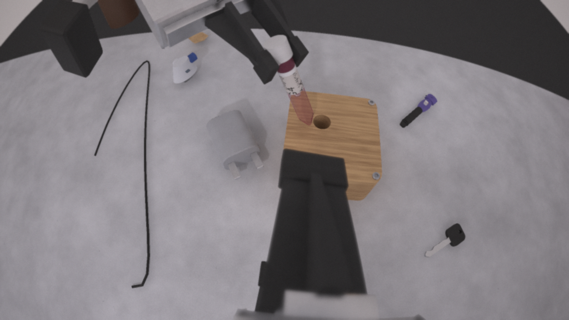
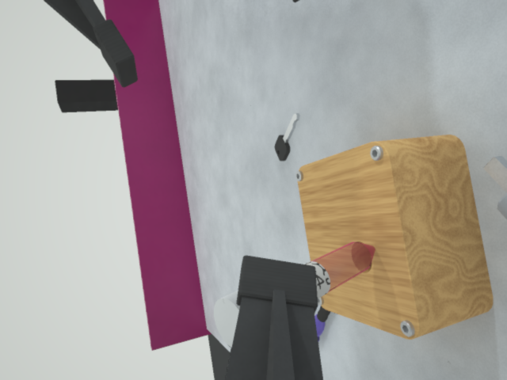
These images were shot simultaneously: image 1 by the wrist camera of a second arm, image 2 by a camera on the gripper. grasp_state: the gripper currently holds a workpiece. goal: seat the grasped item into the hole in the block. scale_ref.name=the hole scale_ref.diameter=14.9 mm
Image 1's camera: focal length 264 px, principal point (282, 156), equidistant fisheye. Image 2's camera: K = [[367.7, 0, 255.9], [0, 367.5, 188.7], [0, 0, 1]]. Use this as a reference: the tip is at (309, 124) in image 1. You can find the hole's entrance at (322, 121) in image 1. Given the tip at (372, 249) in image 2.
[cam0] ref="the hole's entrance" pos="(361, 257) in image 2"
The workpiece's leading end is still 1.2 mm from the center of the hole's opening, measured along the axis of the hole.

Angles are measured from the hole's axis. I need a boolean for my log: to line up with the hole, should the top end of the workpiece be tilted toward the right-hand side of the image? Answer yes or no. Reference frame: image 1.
yes

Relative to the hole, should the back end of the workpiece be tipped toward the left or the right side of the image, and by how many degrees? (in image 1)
Toward the right side, 20 degrees

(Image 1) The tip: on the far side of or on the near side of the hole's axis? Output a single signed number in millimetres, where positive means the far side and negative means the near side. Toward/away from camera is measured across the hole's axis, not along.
-5.4

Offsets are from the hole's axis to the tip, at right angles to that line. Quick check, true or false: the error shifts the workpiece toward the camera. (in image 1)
True
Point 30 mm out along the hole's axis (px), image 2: (305, 270)
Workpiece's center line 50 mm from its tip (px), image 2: (298, 287)
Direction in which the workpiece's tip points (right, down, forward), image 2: [0.73, -0.16, 0.67]
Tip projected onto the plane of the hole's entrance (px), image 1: (309, 124)
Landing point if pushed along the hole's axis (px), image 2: (374, 248)

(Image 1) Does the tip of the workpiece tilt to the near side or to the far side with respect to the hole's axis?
Near side
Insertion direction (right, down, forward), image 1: [0.01, 0.46, 0.89]
